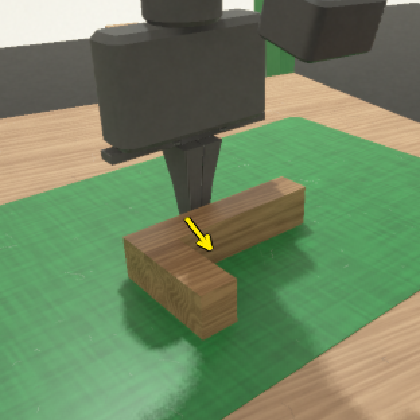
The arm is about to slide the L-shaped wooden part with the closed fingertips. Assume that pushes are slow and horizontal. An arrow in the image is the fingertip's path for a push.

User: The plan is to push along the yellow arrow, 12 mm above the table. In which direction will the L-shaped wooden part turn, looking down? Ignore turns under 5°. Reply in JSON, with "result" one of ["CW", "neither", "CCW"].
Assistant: {"result": "neither"}
